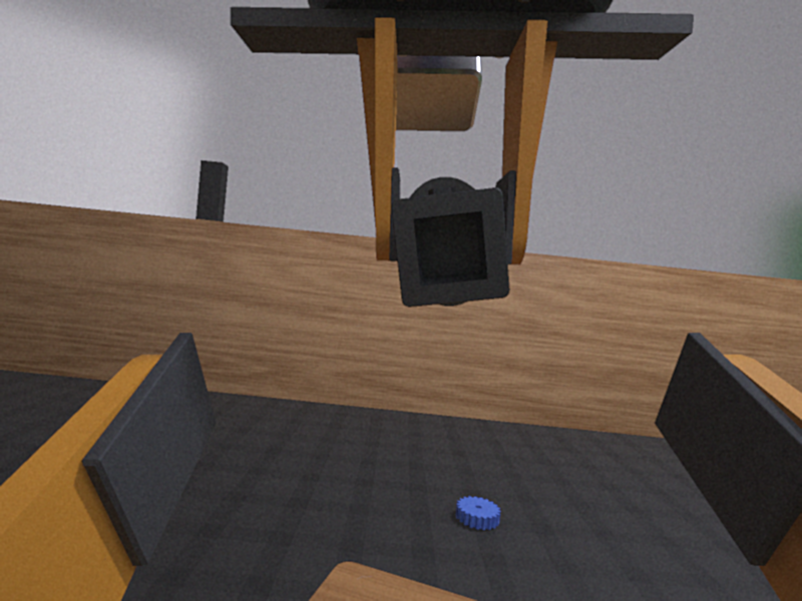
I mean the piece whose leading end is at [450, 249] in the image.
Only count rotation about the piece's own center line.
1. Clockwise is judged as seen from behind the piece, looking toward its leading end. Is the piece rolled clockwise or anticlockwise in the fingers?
clockwise
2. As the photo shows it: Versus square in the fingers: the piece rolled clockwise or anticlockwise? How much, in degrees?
8.0° anticlockwise
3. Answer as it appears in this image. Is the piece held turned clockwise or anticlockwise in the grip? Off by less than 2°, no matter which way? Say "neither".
anticlockwise
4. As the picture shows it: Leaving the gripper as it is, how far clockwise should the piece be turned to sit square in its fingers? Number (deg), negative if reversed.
8.0
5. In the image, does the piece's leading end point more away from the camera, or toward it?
toward
